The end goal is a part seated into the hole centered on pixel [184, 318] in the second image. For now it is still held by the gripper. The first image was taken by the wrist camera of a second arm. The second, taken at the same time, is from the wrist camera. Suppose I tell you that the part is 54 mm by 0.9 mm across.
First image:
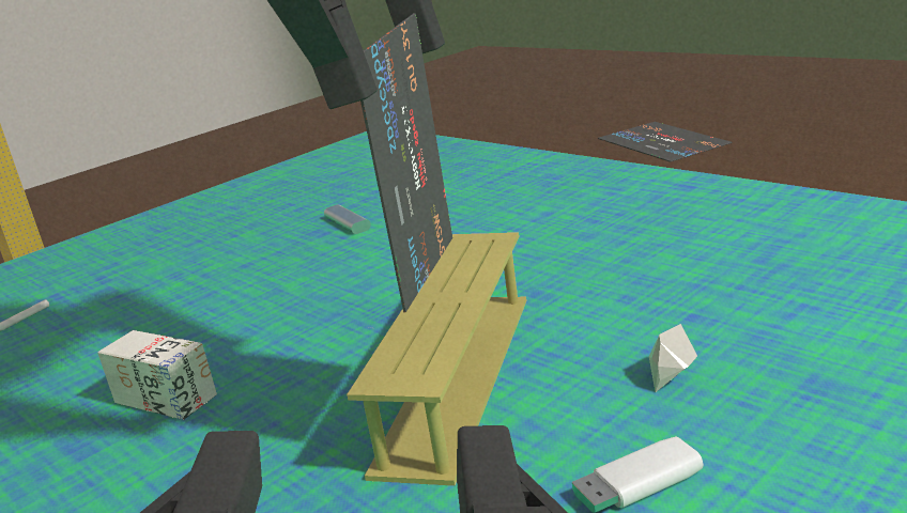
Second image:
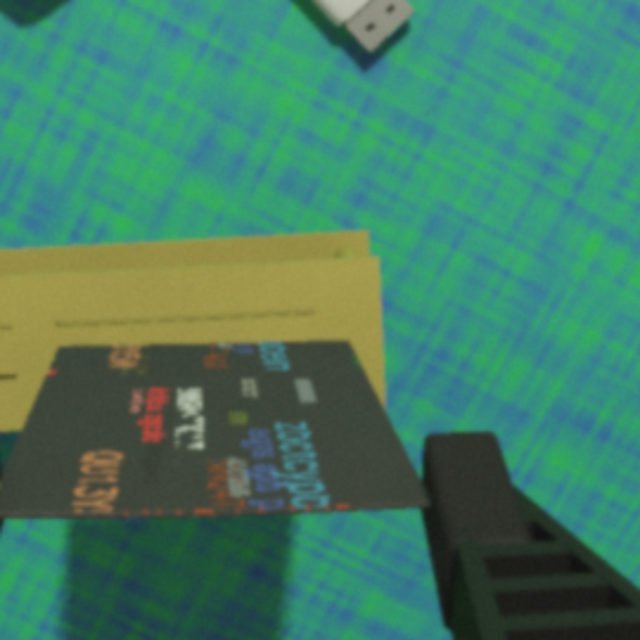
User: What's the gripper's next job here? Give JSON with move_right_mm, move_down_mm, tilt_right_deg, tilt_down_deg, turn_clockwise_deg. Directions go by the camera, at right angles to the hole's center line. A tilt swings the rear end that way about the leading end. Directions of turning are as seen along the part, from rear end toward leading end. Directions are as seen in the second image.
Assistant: {"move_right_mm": -5.9, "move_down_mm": 1.7, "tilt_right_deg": -4, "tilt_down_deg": 1, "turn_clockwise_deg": -3}

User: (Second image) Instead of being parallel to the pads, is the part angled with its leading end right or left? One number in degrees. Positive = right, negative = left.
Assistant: -3.4
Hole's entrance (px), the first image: (442, 336)
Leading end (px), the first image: (430, 273)
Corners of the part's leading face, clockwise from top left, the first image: (449, 240), (451, 240), (407, 310), (405, 310)
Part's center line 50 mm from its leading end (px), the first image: (406, 141)
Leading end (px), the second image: (203, 345)
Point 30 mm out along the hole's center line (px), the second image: (172, 355)
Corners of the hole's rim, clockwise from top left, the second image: (59, 321), (310, 308), (311, 315), (60, 327)
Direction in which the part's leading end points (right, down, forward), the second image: [-0.12, -0.11, 0.99]
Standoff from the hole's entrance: 29 mm
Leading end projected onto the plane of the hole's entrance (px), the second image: (212, 310)
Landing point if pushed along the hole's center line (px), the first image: (441, 344)
